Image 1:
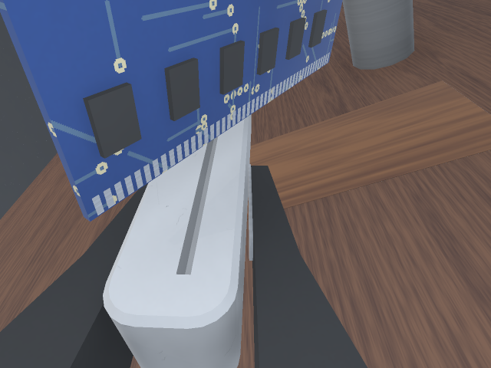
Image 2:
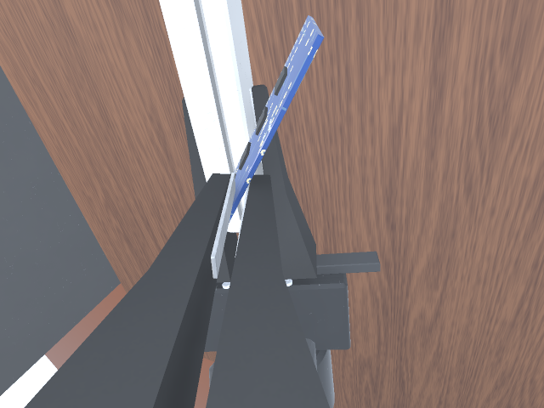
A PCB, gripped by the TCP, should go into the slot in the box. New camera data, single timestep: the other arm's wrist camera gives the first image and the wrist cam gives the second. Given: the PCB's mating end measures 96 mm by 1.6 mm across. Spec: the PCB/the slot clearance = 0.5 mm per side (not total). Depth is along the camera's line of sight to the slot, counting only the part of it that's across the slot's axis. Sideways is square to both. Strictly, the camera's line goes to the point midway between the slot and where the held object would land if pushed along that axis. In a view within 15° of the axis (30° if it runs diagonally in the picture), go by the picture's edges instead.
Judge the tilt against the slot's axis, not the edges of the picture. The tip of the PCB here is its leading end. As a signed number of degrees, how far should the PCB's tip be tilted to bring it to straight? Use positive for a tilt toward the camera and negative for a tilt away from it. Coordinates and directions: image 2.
+2.1°

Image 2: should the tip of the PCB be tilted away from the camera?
no

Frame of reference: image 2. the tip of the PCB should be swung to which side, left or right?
right

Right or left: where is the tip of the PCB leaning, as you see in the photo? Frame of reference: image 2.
left

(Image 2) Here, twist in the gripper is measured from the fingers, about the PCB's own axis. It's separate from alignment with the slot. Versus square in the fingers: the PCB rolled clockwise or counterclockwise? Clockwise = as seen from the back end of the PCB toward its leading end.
clockwise

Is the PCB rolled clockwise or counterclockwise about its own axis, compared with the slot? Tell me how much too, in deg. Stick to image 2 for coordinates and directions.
clockwise, 31.8°

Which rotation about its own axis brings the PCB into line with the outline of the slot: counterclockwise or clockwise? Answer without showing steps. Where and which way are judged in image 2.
counterclockwise
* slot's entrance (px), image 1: (215, 128)
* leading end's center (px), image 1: (253, 110)
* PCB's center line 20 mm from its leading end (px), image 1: (260, 25)
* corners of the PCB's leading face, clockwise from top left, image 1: (97, 209), (321, 63), (325, 64), (104, 213)
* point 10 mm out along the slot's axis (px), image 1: (212, 95)
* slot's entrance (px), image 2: (222, 124)
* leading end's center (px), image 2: (249, 144)
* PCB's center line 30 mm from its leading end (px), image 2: (241, 185)
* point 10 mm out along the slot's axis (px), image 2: (217, 135)
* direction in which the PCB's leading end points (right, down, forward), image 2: [0.03, -0.57, 0.82]
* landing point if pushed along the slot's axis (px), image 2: (252, 134)
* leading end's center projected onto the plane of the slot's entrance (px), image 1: (253, 138)

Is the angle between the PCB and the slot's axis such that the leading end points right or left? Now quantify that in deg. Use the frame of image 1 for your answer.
left, 3.4°

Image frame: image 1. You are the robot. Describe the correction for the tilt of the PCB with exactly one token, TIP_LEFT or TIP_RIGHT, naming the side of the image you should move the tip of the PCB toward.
TIP_RIGHT
